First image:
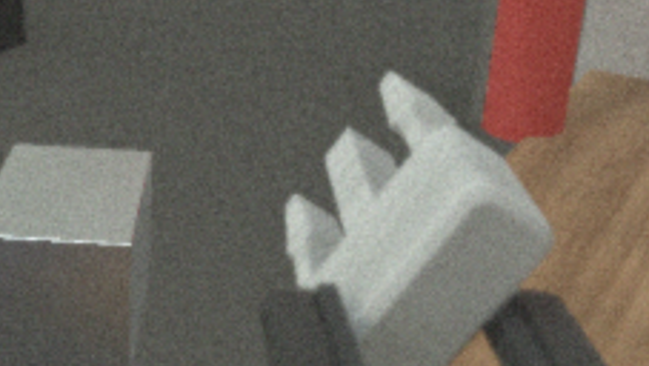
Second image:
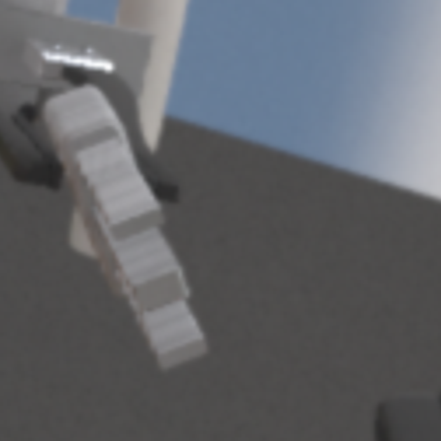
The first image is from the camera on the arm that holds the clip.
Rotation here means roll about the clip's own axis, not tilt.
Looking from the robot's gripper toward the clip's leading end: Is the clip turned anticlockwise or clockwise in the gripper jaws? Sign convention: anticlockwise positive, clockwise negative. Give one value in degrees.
-32

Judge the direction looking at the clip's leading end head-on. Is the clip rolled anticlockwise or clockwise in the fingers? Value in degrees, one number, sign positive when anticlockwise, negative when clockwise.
32
